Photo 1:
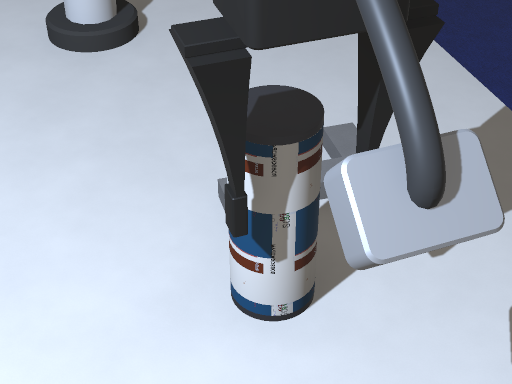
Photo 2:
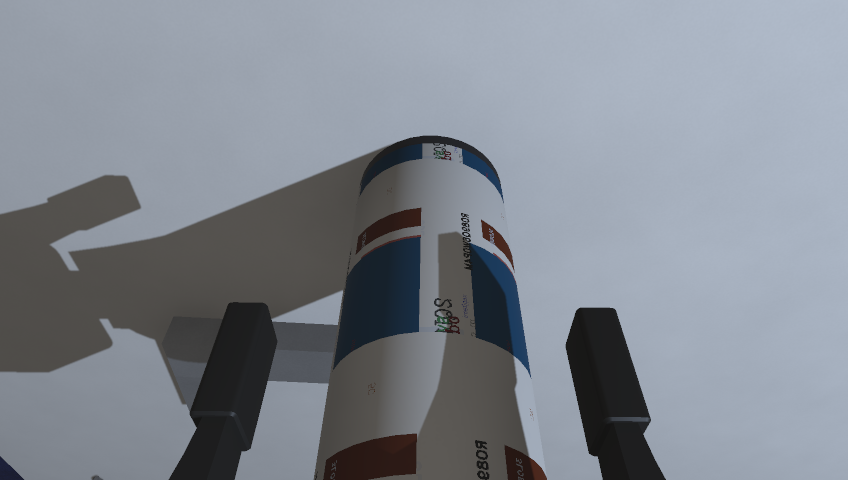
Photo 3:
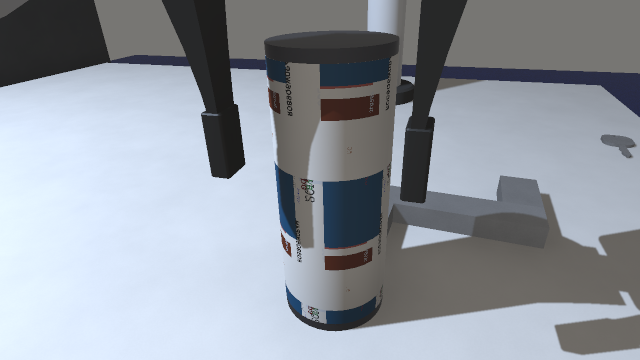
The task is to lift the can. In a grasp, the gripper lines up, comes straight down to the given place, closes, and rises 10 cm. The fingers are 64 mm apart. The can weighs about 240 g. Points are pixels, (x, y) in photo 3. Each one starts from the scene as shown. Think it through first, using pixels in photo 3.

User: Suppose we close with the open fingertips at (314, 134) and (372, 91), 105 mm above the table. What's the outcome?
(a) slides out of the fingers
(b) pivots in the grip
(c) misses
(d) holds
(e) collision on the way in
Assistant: Way in: clear.
The fingers overlap it by 29 mm from their tips.
Width at the pads: 52 mm
Once gripped, the pads press on it head-on.
Weight: about 240 g
Center of mass: (333, 187), 7 mm horizontally from the middle of where it's gripped
The pads can hold that.
Answer: d

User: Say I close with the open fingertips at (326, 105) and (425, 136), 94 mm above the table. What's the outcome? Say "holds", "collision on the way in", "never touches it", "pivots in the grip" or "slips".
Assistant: Way in: clear.
The fingers overlap it by 40 mm from their tips.
They meet a corner or a slope.
That's too steep for friction to hold.
Answer: slips

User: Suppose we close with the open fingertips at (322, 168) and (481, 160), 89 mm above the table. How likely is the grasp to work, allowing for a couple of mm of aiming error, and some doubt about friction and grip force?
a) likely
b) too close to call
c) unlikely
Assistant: Way in: a finger hits the can at (298, 47).
Answer: c

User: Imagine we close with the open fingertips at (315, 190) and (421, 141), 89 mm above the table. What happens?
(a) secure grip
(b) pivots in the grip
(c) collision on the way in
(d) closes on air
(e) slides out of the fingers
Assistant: Way in: clear.
The fingers overlap it by 45 mm from their tips.
They meet a corner or a slope.
That's too steep for friction to hold.
Answer: e

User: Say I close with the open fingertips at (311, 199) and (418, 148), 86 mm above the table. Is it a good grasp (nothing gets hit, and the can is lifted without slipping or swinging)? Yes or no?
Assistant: Way in: clear.
The fingers overlap it by 48 mm from their tips.
They only catch its edge, so the first finger pushes it aside.
Answer: No

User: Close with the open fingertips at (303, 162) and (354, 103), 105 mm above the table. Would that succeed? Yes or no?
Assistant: Way in: a finger hits the can at (346, 33).
Answer: No
